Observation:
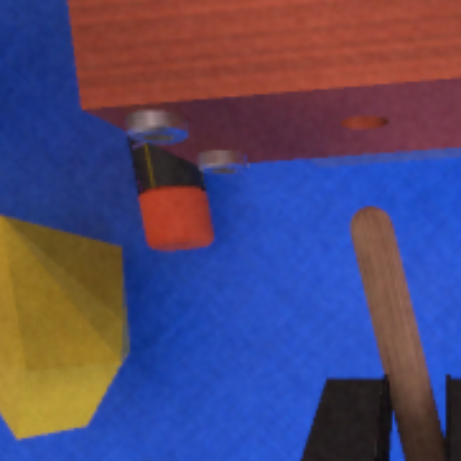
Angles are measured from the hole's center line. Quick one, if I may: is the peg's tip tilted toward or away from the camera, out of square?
Away
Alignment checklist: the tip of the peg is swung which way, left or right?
left
